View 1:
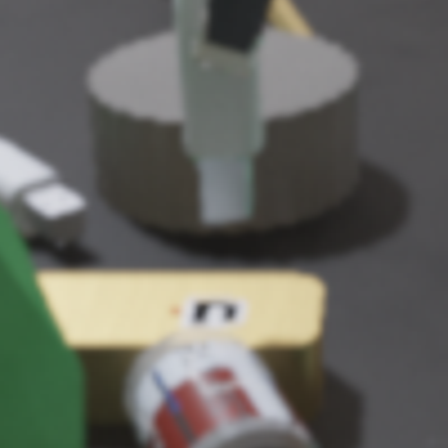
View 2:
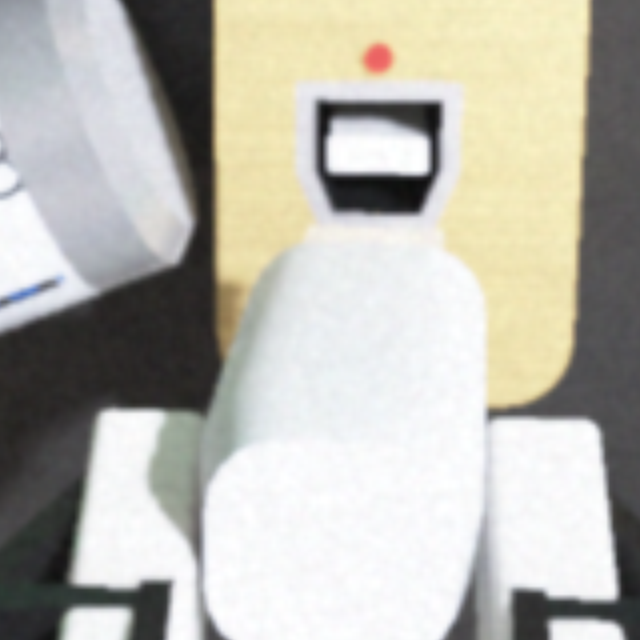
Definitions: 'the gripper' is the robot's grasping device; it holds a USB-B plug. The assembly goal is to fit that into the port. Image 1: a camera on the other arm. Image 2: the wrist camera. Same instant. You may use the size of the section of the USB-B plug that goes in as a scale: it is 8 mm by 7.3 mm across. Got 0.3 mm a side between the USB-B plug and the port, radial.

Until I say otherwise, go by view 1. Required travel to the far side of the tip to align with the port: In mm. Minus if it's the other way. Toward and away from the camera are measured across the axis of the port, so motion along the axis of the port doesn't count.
0
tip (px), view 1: [229, 210]
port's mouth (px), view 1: [215, 312]
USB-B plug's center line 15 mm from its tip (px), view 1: [223, 127]
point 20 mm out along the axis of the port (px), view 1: [209, 204]
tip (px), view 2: [374, 286]
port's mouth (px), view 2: [377, 157]
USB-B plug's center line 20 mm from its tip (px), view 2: [357, 391]
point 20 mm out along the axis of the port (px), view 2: [374, 240]
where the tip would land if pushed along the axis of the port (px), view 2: [377, 203]
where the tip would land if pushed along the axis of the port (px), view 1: [233, 312]
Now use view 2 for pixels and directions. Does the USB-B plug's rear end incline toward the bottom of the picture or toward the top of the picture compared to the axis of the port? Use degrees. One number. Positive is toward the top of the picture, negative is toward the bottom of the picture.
1
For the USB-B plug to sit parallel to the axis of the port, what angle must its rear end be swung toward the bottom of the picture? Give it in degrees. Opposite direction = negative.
1
